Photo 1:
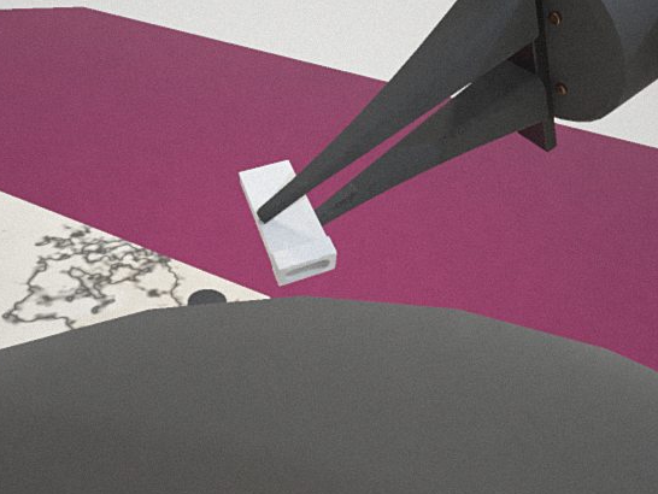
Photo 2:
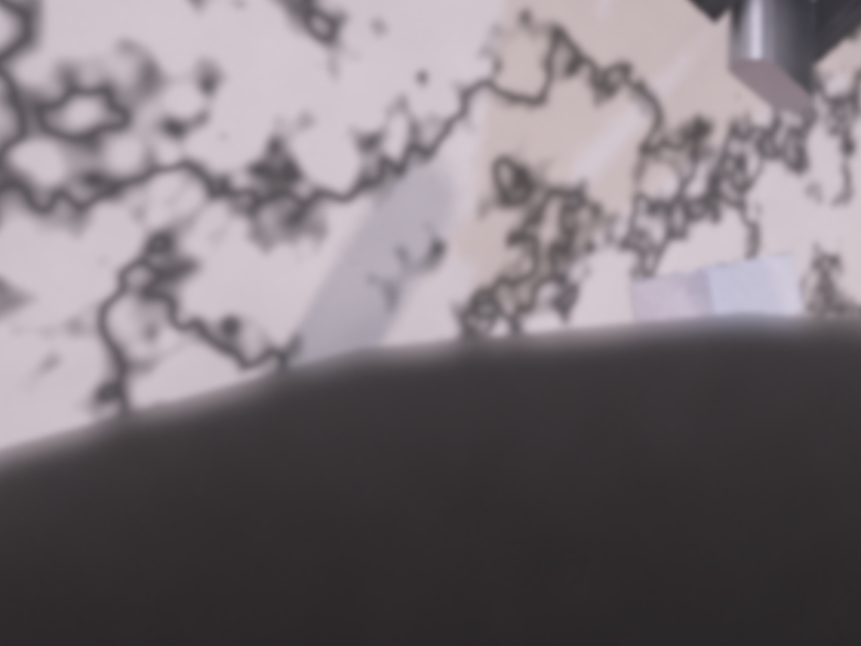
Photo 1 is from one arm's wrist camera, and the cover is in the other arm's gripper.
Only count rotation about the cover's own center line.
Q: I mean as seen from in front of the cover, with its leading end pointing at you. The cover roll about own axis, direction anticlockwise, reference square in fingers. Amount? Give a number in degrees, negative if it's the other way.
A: -27
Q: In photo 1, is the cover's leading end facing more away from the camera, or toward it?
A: toward
